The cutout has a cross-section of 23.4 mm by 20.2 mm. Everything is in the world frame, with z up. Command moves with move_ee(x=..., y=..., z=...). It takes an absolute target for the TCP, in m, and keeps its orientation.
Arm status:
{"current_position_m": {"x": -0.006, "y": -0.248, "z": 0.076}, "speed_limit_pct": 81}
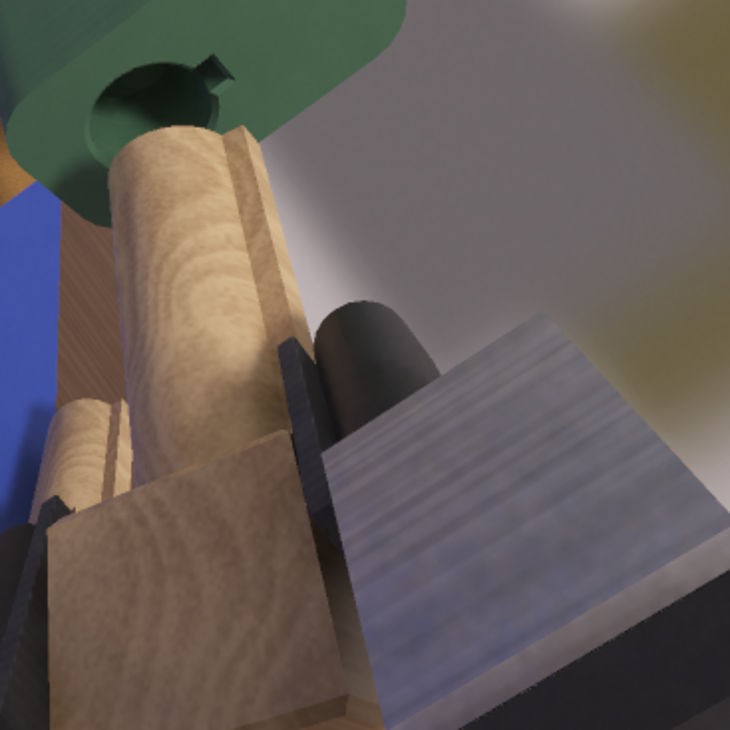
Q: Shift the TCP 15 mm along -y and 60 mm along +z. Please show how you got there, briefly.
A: Now at {"x": -0.006, "y": -0.248, "z": 0.076}
Move by {"x": 0.000, "y": -0.015, "z": 0.060}
x: -0.006 + 0.000 = -0.006
y: -0.248 - 0.015 = -0.263
z: 0.076 + 0.060 = 0.136
=> move_ee(x=-0.006, y=-0.263, z=0.136)
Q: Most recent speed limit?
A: 81%
